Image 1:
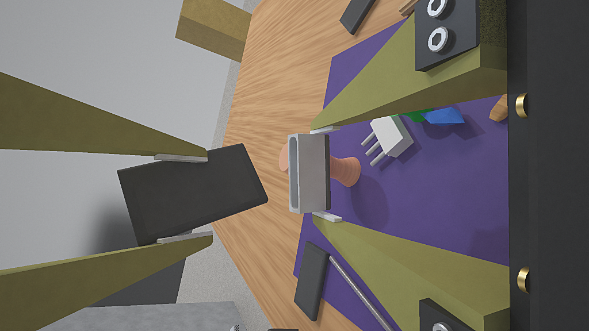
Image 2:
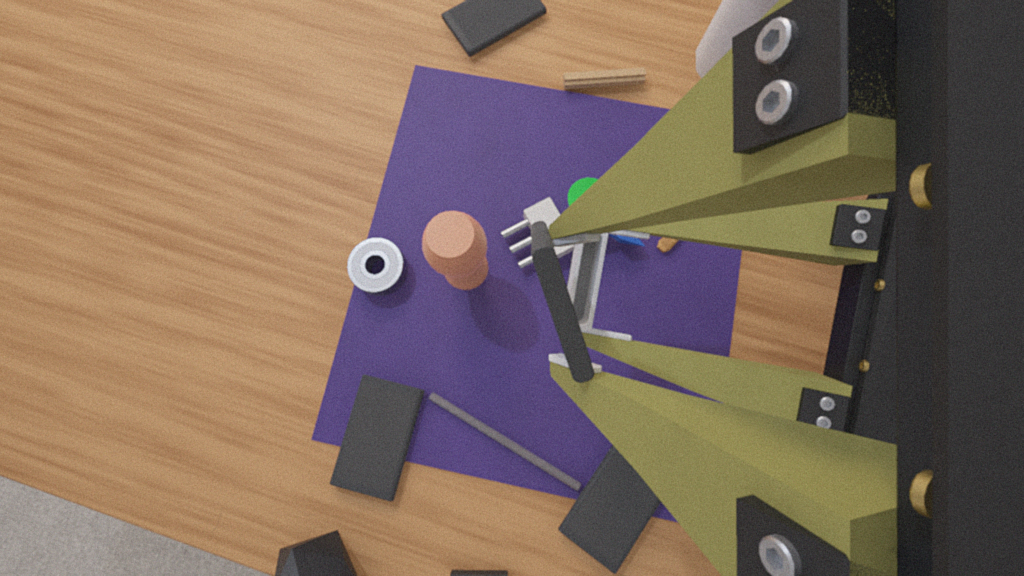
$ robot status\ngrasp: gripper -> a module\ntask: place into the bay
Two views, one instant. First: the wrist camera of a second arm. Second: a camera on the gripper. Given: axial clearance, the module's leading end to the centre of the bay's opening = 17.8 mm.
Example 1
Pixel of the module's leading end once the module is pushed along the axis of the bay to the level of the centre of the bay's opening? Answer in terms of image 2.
(549, 268)
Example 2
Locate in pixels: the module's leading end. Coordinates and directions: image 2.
(552, 268)
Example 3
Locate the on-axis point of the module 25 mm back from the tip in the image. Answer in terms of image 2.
(555, 281)
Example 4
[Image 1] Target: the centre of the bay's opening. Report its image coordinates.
(293, 173)
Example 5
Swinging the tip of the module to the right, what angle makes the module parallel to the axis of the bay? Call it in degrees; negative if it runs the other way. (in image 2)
-1.1
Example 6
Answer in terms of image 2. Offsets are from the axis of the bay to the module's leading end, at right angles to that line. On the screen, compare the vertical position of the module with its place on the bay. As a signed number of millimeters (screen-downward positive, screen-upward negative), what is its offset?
-4.1 mm
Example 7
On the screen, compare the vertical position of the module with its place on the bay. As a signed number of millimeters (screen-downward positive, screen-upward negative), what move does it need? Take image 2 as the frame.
+4.1 mm
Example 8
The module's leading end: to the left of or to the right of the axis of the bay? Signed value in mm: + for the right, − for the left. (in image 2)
-16.8
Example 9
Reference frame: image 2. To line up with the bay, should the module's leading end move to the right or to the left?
right
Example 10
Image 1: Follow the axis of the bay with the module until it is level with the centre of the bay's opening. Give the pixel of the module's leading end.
(279, 170)
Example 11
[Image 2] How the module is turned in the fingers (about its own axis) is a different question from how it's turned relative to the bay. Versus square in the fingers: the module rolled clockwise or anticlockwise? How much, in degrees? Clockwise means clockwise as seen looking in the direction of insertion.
17.7 degrees anticlockwise
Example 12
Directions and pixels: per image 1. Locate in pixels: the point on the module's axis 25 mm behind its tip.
(214, 183)
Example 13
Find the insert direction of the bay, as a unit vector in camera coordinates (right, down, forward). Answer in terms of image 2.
[0.02, -0.02, 1.00]
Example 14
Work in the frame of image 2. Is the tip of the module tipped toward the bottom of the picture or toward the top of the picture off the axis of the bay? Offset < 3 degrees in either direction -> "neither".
up
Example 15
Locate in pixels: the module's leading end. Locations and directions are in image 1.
(254, 172)
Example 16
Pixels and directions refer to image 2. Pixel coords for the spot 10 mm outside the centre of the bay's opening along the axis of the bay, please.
(590, 278)
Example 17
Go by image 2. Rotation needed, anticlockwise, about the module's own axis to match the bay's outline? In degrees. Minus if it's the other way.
-28.3
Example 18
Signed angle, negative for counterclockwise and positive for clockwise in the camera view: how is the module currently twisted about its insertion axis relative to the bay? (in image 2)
-28.3°
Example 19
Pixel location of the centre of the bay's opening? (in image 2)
(586, 278)
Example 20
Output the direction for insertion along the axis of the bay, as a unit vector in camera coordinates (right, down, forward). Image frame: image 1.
[0.86, -0.03, 0.52]
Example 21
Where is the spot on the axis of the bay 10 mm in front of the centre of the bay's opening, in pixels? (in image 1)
(278, 174)
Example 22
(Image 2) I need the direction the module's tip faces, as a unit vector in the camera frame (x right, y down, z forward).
[0.04, -0.24, 0.97]
